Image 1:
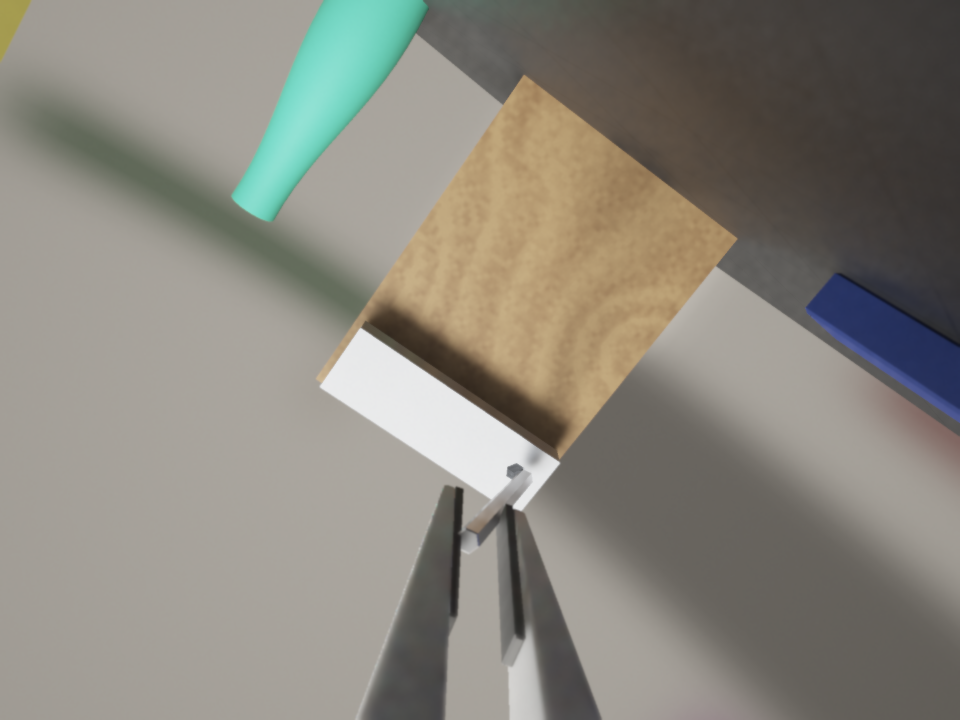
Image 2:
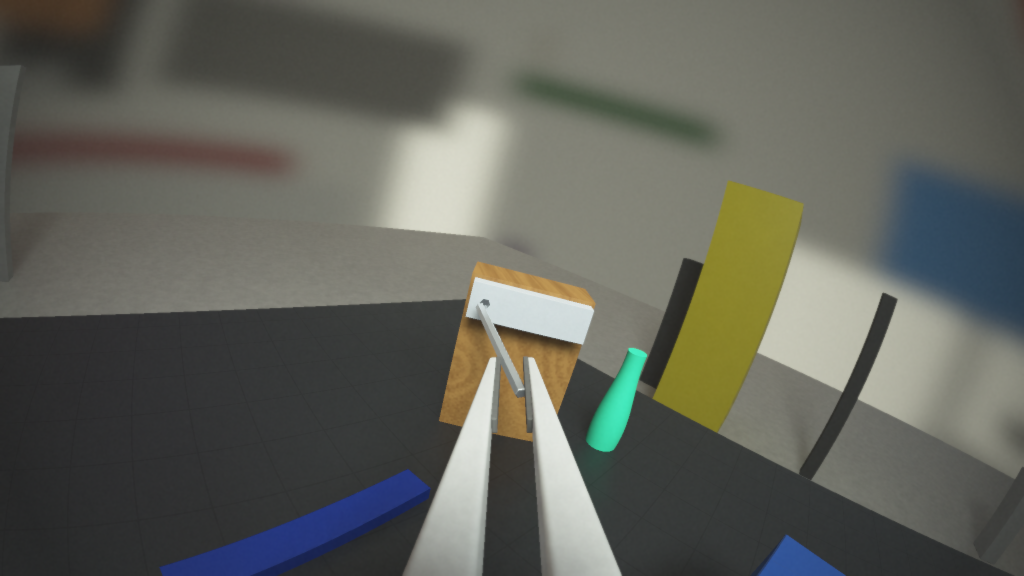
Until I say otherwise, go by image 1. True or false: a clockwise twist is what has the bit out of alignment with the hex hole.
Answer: False

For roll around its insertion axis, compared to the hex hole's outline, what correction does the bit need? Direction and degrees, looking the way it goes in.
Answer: Clockwise 15°

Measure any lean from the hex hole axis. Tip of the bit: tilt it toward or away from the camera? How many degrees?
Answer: Toward, 17°

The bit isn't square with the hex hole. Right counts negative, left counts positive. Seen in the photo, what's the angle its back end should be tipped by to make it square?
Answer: -10°

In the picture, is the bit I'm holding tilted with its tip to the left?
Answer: No

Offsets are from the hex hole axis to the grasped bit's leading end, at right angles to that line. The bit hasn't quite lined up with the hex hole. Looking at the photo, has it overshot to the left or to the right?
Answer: It has overshot to the right.

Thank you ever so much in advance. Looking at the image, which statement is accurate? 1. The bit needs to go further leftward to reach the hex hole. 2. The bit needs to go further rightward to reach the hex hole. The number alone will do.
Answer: 1

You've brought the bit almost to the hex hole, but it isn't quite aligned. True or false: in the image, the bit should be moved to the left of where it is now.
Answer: True
